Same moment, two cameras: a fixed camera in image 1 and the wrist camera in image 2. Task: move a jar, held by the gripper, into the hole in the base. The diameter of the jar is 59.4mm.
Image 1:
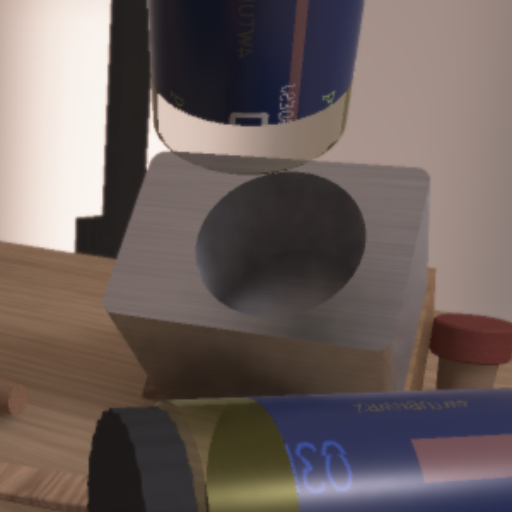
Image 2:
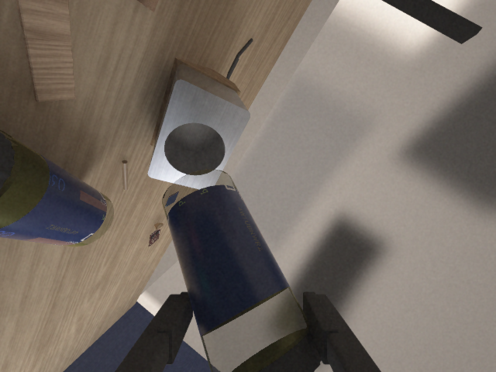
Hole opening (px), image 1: (278, 242)
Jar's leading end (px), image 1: (248, 120)
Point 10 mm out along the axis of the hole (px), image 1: (274, 227)
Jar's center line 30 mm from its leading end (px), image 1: (253, 28)
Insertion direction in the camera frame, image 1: [0.29, 0.38, 0.88]
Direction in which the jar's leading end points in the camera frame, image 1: [0.06, 0.63, 0.77]
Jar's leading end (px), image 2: (198, 192)
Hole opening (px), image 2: (195, 151)
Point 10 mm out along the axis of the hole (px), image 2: (196, 156)
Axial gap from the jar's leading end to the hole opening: 69 mm
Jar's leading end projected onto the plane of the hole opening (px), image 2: (195, 151)
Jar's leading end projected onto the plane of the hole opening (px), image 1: (278, 242)

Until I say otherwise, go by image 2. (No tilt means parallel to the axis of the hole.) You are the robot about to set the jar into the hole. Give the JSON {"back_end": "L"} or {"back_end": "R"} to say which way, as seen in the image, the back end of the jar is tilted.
{"back_end": "R"}

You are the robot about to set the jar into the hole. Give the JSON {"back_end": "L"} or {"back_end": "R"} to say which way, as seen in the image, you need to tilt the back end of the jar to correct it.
{"back_end": "L"}

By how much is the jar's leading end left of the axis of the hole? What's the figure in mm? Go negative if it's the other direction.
0

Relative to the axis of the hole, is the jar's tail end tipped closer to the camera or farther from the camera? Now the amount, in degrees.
Farther, 14°

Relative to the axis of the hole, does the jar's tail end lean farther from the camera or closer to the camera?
Farther

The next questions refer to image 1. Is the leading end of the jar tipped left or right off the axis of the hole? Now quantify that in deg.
Left, 14°

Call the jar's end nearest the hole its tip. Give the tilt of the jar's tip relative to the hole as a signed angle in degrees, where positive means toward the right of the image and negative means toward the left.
-14°
